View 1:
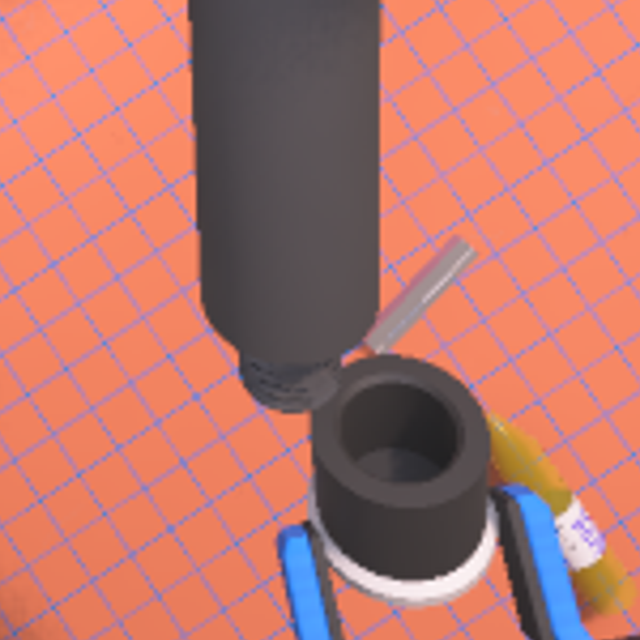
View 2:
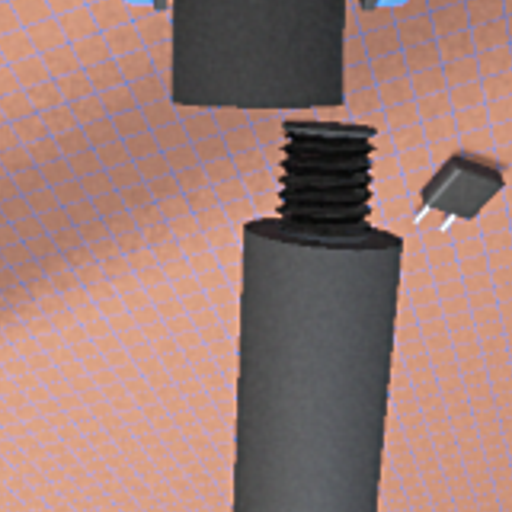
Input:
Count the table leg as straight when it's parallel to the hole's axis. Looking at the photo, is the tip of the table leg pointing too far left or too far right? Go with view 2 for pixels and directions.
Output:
It's pointing too far right.
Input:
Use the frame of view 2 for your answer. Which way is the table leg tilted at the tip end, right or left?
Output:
Right
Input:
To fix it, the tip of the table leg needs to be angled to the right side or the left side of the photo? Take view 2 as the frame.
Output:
It needs to be angled to the left side.
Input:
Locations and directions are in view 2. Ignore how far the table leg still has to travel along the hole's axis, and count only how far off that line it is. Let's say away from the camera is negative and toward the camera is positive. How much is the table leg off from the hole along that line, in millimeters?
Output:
-12.1 mm
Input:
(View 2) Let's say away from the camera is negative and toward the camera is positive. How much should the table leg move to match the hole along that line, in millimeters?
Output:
+12.1 mm
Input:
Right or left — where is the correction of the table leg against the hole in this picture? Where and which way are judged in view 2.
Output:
Left
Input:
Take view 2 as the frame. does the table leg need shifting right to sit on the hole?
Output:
no
